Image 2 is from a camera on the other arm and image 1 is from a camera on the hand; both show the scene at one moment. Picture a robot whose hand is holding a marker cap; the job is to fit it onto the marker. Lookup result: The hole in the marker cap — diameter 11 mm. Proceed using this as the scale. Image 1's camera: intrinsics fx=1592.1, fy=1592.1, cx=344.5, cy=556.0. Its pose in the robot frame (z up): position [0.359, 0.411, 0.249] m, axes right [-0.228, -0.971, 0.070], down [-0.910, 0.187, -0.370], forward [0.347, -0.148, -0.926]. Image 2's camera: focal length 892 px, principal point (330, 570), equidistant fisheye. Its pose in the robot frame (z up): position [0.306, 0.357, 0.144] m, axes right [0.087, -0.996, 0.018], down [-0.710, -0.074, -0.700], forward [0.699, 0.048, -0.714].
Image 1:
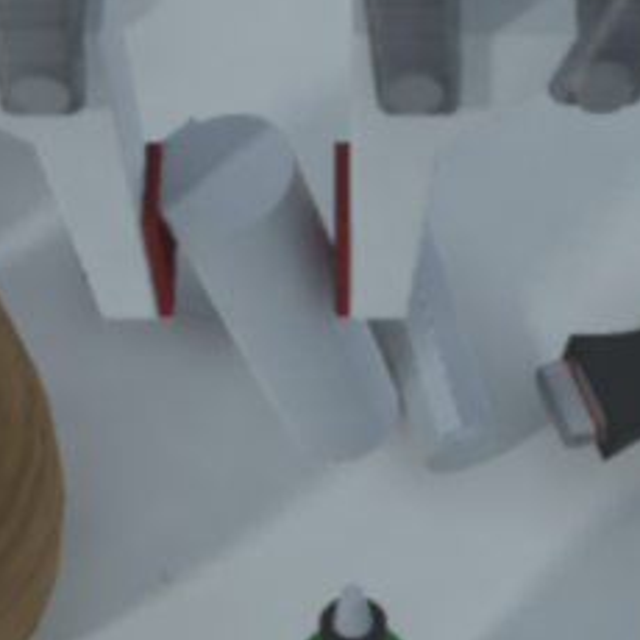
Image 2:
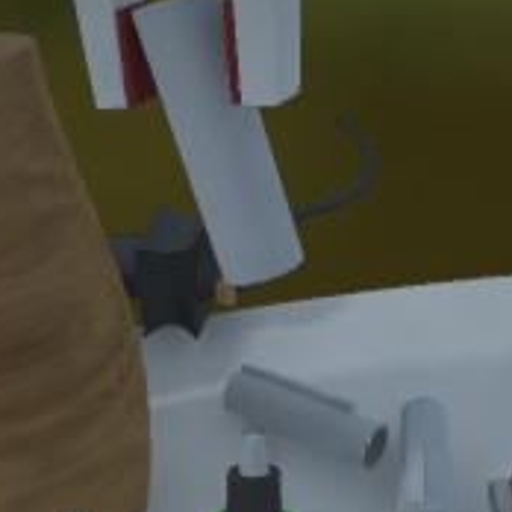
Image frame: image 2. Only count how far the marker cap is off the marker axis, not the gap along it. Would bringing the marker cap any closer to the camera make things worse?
No
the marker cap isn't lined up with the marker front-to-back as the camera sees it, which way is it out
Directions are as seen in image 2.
back, away from the camera
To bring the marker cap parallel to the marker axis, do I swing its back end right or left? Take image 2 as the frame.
right
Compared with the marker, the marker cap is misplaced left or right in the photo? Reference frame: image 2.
Right
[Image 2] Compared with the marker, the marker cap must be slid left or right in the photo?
Left
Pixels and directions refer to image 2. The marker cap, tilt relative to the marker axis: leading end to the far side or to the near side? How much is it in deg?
far side, 10.0°
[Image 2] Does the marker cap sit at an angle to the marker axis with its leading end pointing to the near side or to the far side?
far side
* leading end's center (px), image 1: (343, 412)
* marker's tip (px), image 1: (352, 593)
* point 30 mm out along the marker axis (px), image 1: (349, 436)
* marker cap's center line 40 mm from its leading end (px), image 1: (247, 223)
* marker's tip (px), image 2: (254, 437)
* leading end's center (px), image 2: (264, 268)
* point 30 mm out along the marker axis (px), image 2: (255, 263)
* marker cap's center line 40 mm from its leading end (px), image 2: (190, 44)
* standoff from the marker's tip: 28.4 mm
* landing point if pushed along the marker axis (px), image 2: (262, 427)
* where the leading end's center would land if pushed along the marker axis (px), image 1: (346, 561)
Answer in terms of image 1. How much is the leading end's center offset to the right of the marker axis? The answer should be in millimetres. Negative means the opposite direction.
-0.7
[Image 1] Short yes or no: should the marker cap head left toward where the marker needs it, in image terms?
No
